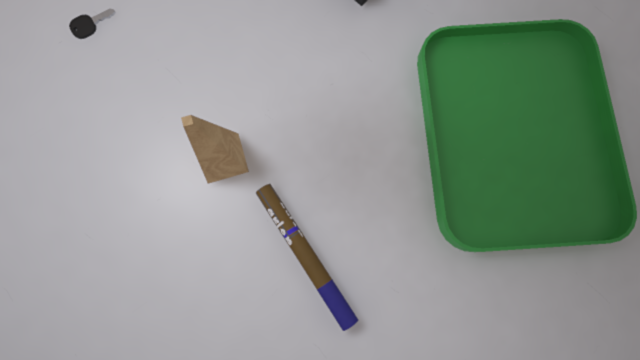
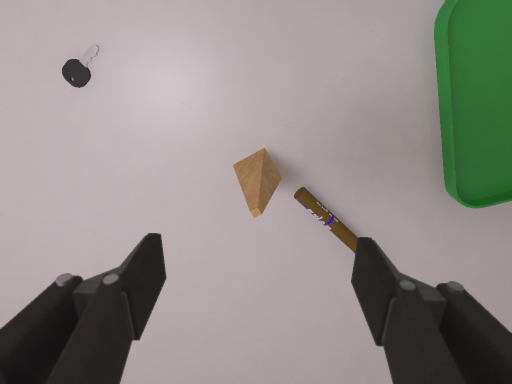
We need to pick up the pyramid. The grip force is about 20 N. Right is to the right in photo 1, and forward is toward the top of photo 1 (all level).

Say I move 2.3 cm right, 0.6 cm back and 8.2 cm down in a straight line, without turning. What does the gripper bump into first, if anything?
Nothing
